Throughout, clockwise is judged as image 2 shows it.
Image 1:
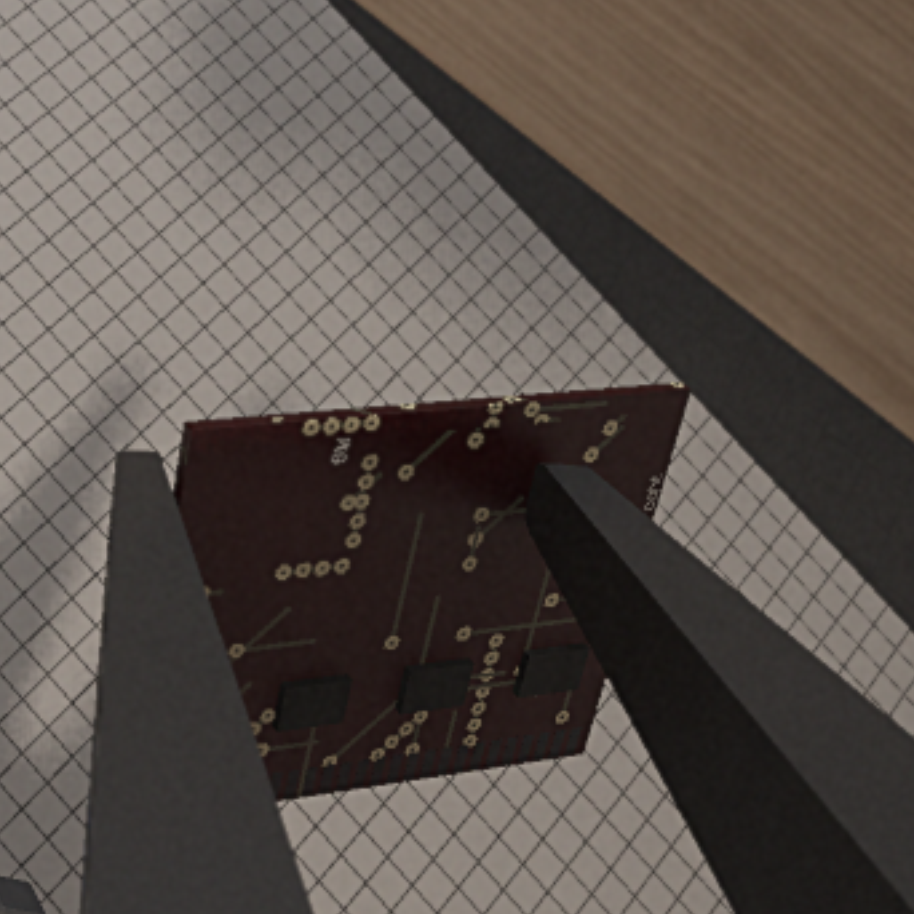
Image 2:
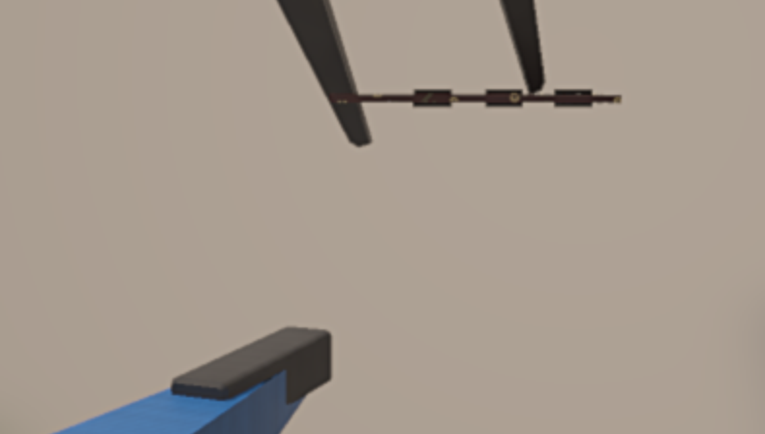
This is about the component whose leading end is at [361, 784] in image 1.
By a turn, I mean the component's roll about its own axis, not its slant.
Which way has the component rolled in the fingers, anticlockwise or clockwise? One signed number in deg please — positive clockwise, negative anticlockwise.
17.4
